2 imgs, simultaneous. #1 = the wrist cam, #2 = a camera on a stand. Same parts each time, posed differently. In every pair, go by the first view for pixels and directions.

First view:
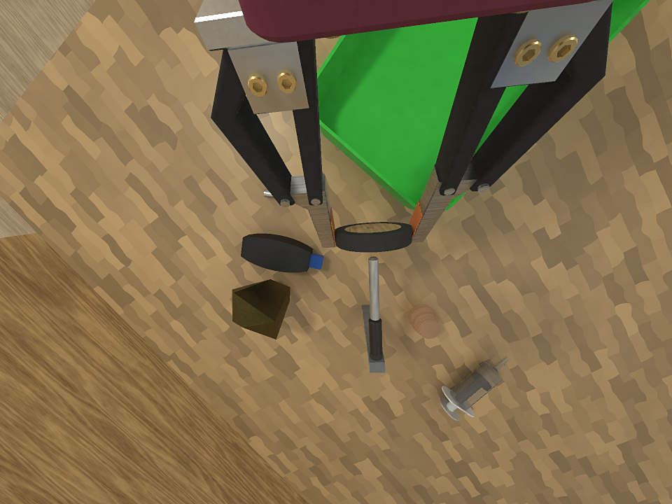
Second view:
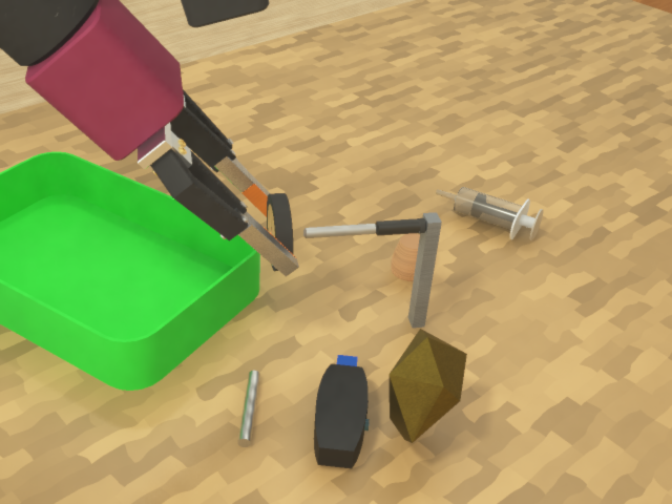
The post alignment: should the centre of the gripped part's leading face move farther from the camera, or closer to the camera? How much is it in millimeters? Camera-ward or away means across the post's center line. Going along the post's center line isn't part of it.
Farther, 2.5 mm

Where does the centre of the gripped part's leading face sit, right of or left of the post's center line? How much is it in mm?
Left, 0.1 mm

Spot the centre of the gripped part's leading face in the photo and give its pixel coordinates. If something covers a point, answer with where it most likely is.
x=372, y=242

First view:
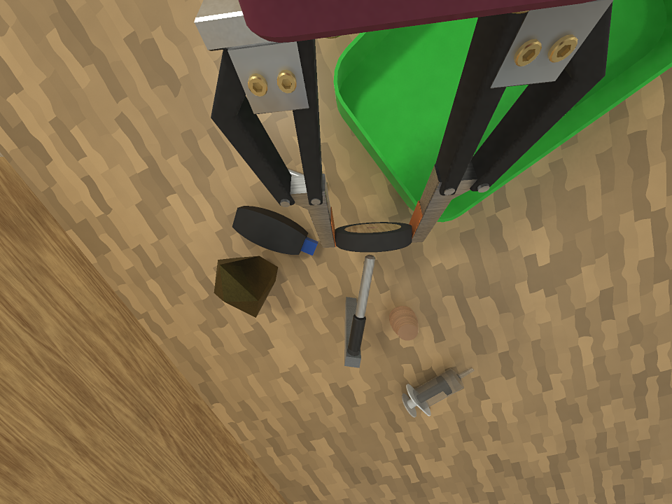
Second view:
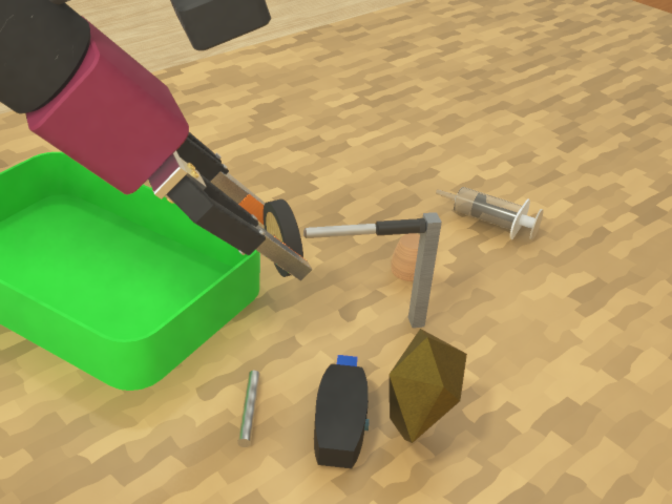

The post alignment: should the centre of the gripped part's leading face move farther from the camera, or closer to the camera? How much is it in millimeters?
Closer, 1.6 mm

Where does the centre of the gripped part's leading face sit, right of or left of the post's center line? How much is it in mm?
Left, 0.2 mm

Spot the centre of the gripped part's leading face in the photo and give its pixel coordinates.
x=372, y=242
